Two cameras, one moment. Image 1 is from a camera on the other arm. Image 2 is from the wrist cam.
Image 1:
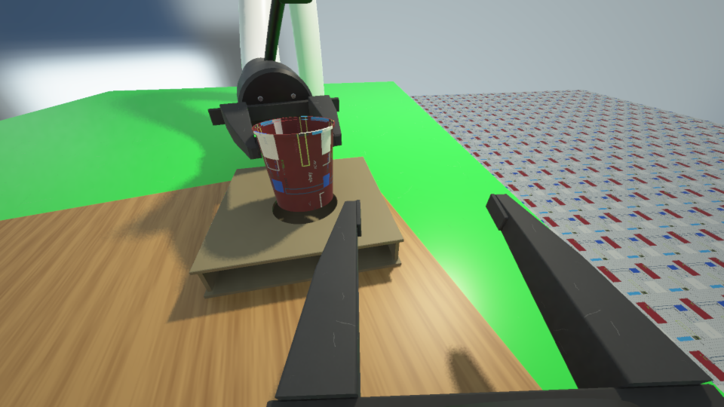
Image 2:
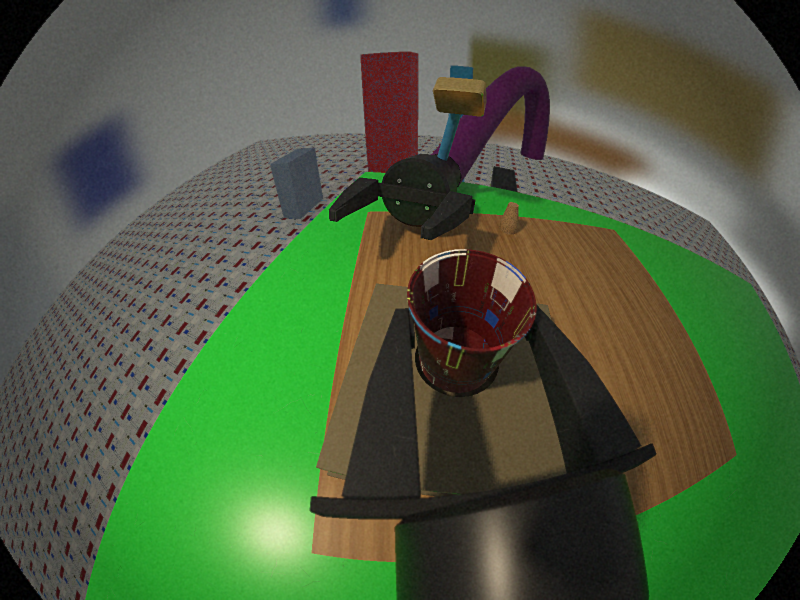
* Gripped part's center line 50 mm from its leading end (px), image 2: (468, 312)
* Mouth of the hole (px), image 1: (305, 203)
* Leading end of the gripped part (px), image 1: (305, 197)
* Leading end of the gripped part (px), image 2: (457, 357)
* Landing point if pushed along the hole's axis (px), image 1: (306, 201)
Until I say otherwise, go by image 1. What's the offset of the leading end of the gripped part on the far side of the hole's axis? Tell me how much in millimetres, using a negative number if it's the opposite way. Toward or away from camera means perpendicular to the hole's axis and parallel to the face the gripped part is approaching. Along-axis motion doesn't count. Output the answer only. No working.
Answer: +3
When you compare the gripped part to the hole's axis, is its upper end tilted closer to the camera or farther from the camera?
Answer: Farther
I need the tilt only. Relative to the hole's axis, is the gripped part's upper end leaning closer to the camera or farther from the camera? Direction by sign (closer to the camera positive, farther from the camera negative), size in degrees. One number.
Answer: -5
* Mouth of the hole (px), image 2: (457, 358)
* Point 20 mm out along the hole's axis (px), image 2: (462, 340)
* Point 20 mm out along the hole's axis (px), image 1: (302, 184)
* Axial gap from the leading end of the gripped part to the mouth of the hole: 5 mm
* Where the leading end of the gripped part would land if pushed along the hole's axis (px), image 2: (456, 361)
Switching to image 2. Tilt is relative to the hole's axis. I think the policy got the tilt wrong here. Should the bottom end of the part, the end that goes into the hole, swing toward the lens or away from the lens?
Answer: toward
